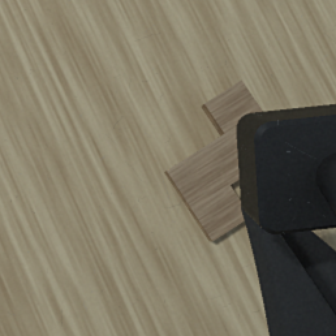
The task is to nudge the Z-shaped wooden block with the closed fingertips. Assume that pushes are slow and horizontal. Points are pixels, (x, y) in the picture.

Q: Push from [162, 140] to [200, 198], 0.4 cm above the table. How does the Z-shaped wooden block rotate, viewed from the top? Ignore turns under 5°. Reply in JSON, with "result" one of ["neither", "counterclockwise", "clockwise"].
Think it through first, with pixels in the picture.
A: In the picture, it goes mostly down.
The center of mass is at [225, 160].
The push's line passes left of the center of mass.
Pushing down, left of the center of mass, turns it counterclockwise.
Answer: {"result": "counterclockwise"}
